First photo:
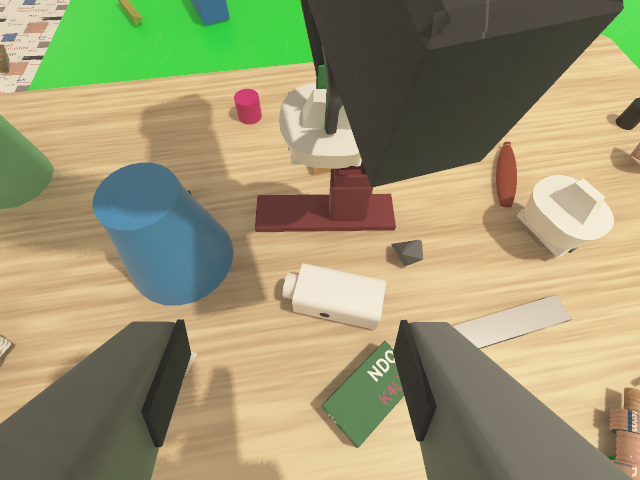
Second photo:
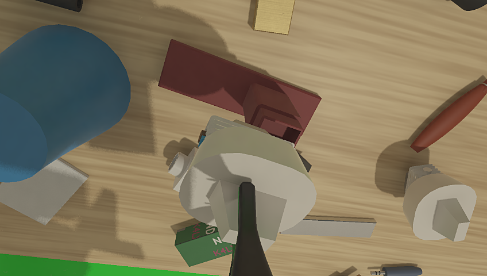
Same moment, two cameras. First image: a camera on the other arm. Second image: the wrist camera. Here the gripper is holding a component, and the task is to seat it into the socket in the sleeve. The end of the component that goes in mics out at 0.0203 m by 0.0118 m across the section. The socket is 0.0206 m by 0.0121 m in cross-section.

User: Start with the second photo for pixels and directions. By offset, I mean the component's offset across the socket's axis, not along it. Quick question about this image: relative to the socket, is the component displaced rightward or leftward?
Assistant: It's displaced leftward.
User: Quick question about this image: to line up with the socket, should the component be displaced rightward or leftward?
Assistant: It should be displaced rightward.
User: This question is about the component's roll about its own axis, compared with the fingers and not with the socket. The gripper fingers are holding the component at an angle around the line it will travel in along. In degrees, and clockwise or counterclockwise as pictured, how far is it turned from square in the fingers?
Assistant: 16 degrees, clockwise
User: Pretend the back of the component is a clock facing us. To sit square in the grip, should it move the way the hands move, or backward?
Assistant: It should move backward, 16°.
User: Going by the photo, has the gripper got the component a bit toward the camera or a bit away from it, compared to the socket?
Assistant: A bit toward the camera, 10.6 mm.
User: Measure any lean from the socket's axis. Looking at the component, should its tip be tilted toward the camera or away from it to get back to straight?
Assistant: away
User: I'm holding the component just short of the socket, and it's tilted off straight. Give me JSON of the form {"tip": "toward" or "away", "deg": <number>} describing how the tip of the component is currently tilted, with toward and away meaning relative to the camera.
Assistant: {"tip": "toward", "deg": 11}
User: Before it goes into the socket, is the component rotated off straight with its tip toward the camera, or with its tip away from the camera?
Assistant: It's rotated with its tip toward the camera.
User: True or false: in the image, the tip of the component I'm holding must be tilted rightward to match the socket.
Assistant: False
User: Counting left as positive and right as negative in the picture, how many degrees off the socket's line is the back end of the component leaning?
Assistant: 7°
